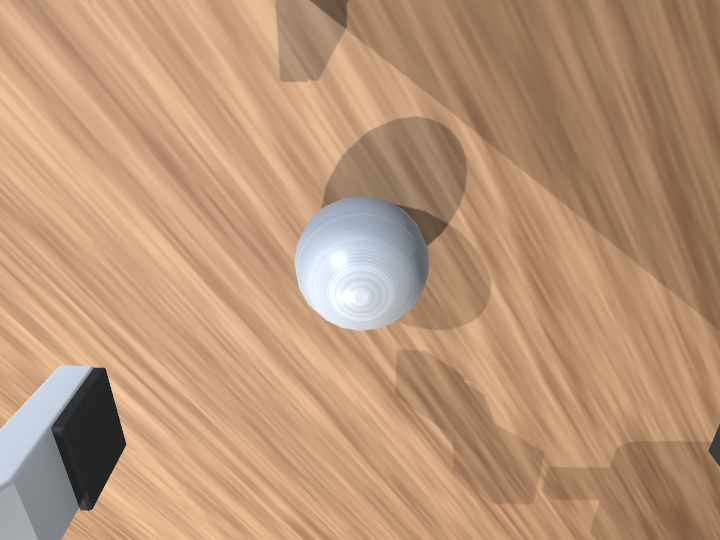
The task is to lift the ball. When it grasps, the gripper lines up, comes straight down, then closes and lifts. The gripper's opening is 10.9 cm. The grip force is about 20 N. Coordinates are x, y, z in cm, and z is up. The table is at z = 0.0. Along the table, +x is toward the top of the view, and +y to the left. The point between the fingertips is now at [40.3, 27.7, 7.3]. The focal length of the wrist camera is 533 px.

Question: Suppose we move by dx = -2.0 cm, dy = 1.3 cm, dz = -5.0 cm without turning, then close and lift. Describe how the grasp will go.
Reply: It slips out as the fingers close.

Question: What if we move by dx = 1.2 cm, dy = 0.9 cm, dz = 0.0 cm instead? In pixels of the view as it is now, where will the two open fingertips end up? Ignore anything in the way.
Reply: [50, 352] and [691, 358]

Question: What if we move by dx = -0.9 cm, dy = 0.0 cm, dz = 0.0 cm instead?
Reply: [127, 443] and [706, 449]

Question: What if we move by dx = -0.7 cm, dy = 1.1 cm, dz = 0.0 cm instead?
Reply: [66, 435] and [649, 441]

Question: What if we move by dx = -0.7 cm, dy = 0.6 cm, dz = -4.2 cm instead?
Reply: [167, 314] and [592, 317]

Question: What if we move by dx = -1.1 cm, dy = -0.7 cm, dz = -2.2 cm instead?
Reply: [196, 378] and [678, 383]

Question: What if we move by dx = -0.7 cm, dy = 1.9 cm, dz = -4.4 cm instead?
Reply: [121, 311] and [541, 315]
